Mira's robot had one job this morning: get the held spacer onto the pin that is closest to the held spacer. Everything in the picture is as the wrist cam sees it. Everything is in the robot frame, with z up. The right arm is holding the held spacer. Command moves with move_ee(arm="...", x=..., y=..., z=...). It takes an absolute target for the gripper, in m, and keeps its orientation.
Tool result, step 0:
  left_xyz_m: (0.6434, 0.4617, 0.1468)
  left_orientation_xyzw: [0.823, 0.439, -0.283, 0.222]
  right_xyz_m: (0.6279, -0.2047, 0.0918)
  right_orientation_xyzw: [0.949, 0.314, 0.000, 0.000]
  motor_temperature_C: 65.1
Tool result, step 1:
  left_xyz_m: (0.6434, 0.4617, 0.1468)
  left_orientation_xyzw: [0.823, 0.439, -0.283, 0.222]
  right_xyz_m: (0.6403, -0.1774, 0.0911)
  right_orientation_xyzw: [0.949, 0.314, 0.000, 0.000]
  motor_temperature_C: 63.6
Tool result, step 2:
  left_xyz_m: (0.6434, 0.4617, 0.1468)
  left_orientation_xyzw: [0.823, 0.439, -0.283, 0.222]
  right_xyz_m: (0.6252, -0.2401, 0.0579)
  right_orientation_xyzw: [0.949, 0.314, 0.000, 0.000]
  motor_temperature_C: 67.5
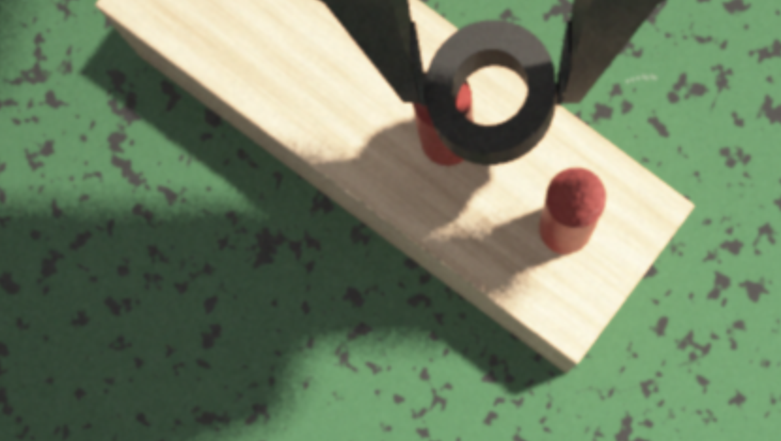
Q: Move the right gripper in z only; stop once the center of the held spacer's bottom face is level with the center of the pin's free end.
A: move_ee(arm="right", x=0.6252, y=-0.2401, z=0.0560)
